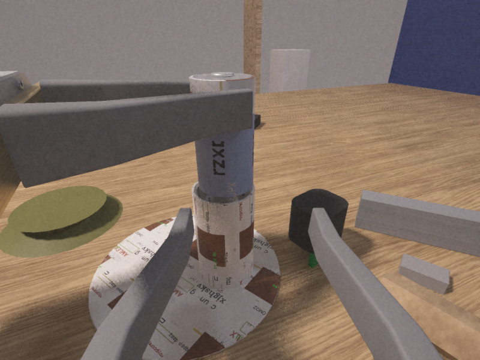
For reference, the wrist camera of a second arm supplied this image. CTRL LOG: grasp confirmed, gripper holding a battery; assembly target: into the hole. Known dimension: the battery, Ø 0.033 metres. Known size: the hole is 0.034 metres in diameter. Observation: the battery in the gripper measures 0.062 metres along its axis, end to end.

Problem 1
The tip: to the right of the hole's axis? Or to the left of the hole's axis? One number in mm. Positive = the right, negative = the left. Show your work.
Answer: Tip at (226, 183), hole at (223, 187)
Gap along the axis ≈ 4.9 mm
Pushed straight in, it lands at (226, 190)
Its miss has a component of 2.8 px to the right
Scale that way ≈ 1.61 px/mm
Offset = 2.8 / 1.61 = 1.7 mm
=> 1.7
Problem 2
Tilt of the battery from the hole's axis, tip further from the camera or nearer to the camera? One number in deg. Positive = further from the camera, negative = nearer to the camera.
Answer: 0
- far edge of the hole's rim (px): (223, 175)
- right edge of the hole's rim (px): (250, 186)
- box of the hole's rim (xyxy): [196, 175, 250, 201]
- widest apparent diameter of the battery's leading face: 54 px
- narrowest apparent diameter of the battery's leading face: 26 px
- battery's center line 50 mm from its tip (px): (223, 98)
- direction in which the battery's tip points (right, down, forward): [0.01, 0.88, 0.47]
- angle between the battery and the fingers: 90°
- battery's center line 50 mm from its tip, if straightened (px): (223, 98)
